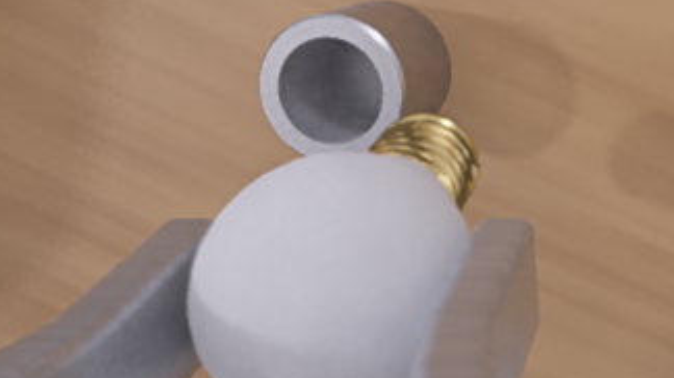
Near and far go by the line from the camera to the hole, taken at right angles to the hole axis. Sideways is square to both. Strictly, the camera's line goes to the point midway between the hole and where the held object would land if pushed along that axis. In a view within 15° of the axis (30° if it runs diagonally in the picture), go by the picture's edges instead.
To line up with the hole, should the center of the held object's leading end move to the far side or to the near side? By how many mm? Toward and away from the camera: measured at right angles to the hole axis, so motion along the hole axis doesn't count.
8 mm to the far side
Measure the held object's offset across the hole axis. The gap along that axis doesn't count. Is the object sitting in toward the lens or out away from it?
in
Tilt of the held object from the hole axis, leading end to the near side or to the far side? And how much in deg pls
1° to the far side
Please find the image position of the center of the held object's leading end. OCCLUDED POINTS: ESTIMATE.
(428, 162)
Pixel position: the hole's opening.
(330, 91)
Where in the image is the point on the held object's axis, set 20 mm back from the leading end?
(364, 251)
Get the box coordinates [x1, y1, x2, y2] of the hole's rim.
[277, 36, 383, 144]
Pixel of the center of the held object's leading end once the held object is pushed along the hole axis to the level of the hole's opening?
(441, 153)
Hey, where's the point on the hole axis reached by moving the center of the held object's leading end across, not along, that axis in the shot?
(314, 97)
